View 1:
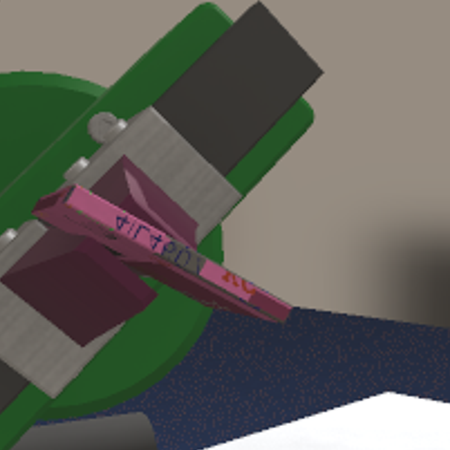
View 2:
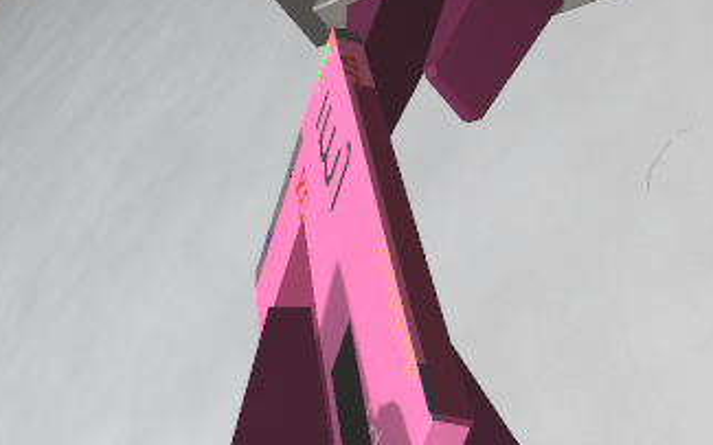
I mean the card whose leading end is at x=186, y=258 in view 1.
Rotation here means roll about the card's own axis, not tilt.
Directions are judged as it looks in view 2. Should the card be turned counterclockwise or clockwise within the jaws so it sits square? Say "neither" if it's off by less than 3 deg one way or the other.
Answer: counterclockwise

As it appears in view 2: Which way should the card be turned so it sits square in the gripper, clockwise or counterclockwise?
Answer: counterclockwise
